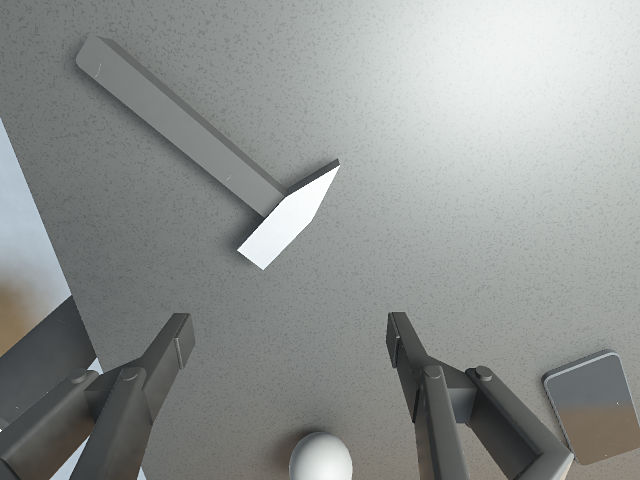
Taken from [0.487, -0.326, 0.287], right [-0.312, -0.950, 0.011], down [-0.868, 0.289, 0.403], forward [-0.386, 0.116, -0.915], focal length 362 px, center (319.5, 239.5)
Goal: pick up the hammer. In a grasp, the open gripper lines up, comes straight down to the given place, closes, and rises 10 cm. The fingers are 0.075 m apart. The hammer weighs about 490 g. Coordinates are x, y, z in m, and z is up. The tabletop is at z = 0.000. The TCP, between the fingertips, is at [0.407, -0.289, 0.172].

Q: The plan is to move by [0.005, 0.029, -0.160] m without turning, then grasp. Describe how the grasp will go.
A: A finger hits the hammer on the way in.

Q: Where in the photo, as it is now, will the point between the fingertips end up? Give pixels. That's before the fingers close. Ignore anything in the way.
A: [266, 206]
